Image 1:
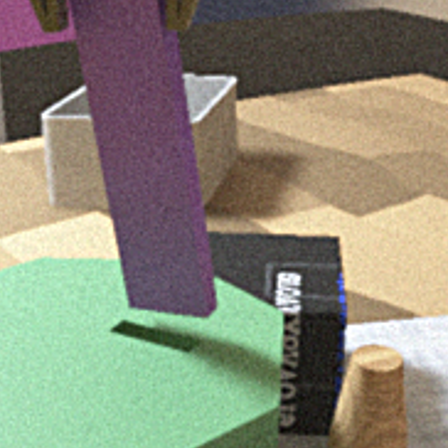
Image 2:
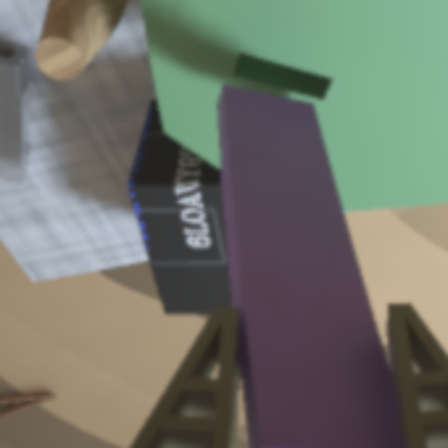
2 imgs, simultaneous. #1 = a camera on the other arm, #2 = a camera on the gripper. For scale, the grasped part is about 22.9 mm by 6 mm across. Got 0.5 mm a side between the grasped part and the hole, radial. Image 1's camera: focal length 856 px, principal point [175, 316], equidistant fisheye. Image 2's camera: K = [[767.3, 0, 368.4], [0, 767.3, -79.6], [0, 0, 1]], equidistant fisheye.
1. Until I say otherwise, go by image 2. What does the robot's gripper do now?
Tilt the grasped part's tail end 7° left and 2° away from the camera, pivoting on its tip. Move the grasped part 4.0 mm right and 3.9 mm towards the camera. Then push it straight in.
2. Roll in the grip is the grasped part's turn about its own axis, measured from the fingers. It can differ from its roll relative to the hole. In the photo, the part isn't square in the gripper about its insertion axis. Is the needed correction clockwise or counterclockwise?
Counterclockwise
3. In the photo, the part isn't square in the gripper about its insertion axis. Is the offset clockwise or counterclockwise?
Clockwise
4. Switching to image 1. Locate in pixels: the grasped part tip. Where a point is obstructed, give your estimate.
[173, 308]
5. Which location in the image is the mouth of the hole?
[154, 335]
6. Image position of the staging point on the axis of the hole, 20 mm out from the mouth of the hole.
[151, 264]
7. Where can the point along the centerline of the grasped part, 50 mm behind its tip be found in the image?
[140, 118]
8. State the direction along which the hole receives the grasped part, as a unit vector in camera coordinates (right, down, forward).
[0.03, 0.88, 0.47]
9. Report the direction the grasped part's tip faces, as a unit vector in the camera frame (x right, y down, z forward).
[0.15, 0.87, 0.47]
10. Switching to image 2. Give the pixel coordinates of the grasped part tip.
[265, 103]
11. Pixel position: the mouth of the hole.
[282, 77]
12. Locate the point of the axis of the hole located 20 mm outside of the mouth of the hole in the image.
[281, 124]
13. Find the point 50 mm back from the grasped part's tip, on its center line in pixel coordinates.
[290, 243]
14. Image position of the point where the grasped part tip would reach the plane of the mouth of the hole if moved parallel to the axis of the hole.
[266, 89]
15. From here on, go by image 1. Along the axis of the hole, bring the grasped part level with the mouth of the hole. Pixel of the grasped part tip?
[173, 330]
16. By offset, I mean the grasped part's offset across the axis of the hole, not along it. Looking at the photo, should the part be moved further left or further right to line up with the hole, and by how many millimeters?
Further left, 4.9 mm
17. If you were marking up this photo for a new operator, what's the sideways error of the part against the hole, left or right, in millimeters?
Right, 4.9 mm
